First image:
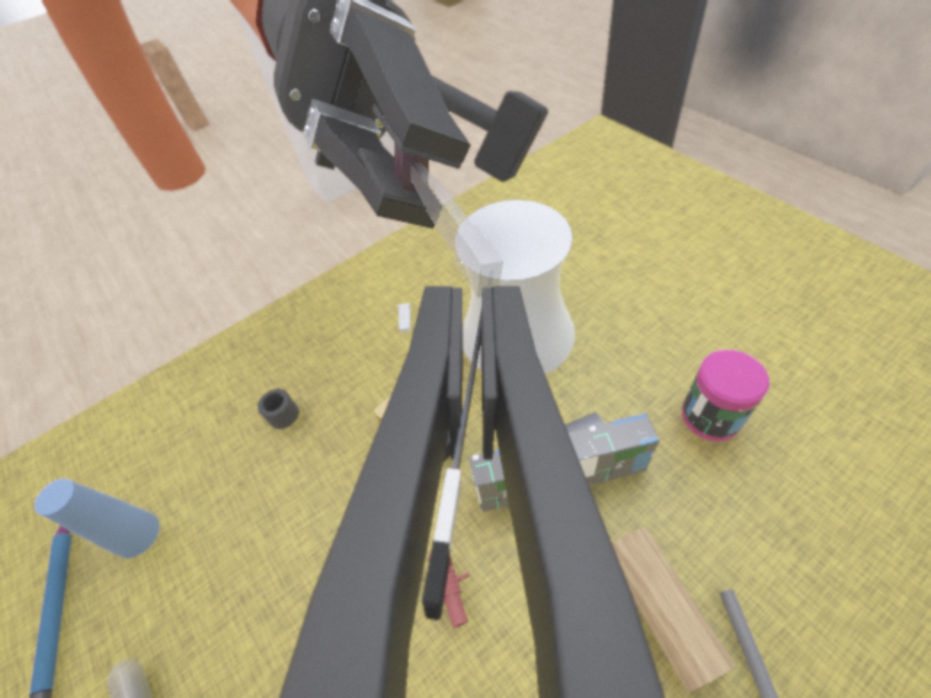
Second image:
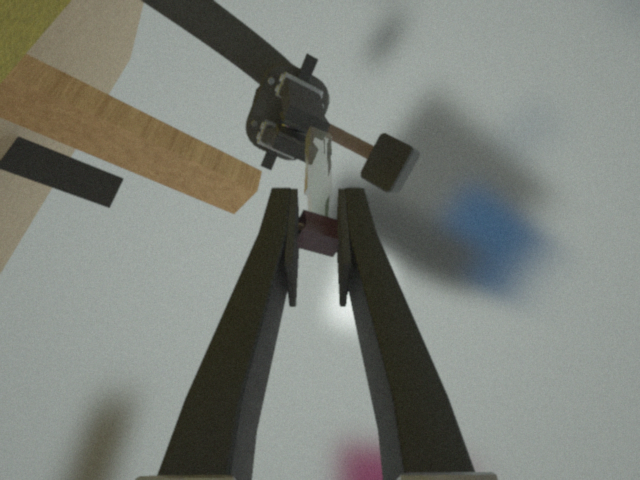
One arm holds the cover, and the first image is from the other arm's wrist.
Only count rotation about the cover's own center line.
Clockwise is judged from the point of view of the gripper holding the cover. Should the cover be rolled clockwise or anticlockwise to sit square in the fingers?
anticlockwise
